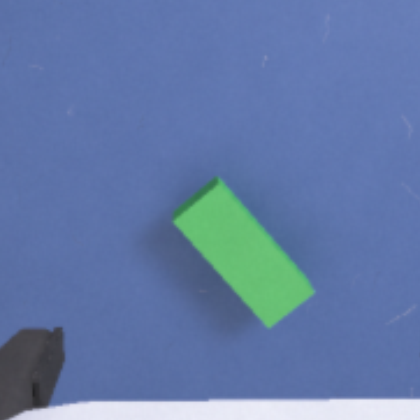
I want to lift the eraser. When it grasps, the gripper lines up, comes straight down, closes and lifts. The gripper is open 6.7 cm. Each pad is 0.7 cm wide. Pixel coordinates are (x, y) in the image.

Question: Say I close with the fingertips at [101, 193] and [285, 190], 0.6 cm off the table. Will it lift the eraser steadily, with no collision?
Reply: No.
